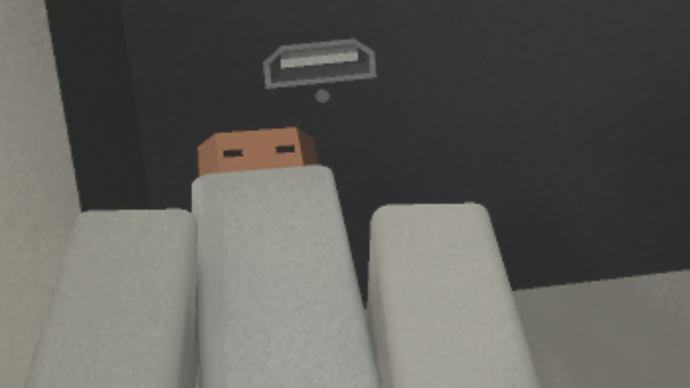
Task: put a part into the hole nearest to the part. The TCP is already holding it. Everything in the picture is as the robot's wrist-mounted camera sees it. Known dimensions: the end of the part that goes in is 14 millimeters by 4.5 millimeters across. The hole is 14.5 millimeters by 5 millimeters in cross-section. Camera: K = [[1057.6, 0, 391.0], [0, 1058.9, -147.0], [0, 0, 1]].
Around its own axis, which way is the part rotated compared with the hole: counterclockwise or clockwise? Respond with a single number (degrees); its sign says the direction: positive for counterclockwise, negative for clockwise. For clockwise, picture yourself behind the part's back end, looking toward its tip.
-6.2

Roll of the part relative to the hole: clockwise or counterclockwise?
Clockwise

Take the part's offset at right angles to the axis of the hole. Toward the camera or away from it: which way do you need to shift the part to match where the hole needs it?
Away

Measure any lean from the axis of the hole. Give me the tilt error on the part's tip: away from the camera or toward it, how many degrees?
Toward the camera, 5.3°

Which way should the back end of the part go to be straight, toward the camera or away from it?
Toward the camera, by 5.3°.

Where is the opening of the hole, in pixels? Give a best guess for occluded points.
(319, 62)

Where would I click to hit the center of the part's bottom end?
(255, 144)

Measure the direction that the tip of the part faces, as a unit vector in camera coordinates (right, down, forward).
[-0.20, -0.38, 0.90]

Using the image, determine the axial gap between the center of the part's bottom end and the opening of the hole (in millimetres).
23 mm

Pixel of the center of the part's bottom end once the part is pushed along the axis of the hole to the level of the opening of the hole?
(259, 56)

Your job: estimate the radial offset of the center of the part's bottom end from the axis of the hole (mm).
9 mm
